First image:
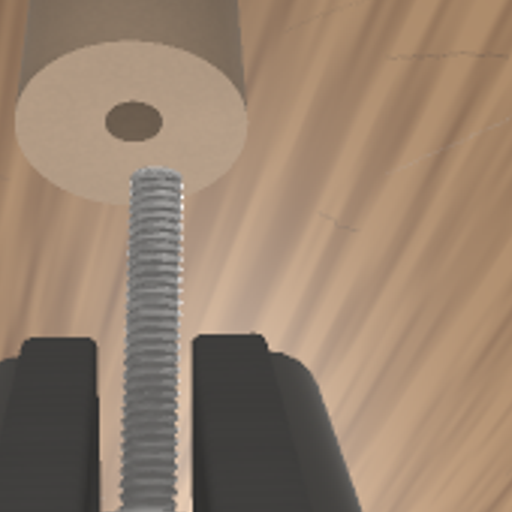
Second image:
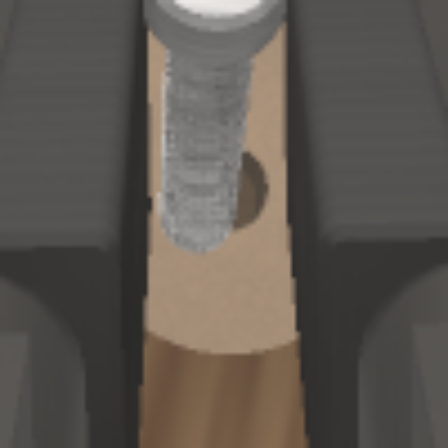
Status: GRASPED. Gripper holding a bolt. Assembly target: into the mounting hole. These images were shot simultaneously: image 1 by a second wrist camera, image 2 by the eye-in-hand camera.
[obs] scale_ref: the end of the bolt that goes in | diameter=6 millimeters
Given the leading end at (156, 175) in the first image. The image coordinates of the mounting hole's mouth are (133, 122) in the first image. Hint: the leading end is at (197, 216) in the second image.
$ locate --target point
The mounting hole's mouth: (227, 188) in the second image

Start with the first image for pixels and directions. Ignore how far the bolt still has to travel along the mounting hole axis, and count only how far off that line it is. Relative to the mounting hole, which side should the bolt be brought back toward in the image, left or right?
Left
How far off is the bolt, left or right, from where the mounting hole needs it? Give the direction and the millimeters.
3 mm right
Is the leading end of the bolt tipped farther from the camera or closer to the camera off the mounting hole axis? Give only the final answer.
closer
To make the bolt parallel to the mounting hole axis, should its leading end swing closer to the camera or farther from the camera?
farther
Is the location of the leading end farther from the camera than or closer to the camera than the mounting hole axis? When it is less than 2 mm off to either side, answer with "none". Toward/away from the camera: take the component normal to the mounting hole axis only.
closer
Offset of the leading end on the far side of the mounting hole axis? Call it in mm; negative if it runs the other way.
-3
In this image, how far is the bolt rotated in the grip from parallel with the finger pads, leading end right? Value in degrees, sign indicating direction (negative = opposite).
3
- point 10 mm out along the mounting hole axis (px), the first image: (132, 185)
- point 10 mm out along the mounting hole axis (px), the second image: (230, 182)
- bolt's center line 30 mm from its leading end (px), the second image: (211, 37)
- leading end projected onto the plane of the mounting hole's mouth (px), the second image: (195, 220)
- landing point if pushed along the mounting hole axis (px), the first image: (156, 107)
